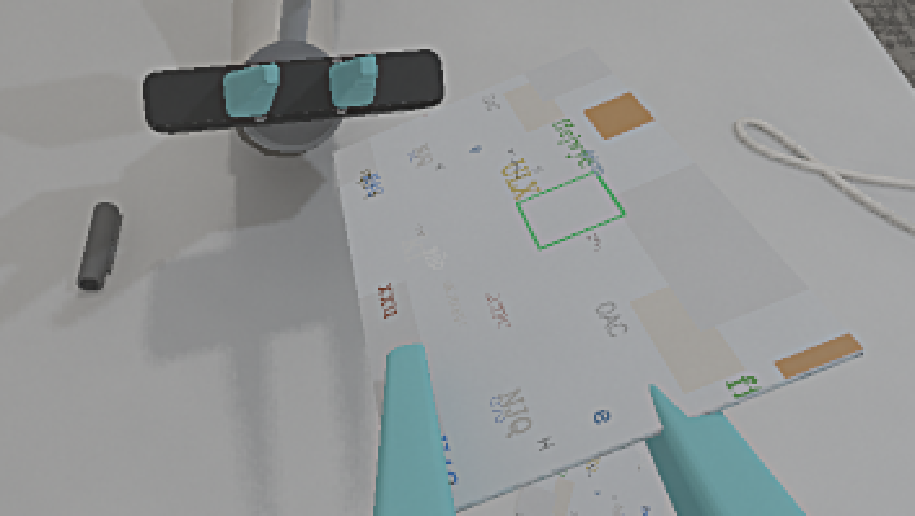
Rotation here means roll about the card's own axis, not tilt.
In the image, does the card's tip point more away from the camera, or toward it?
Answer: away

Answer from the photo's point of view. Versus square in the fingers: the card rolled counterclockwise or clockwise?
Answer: counterclockwise
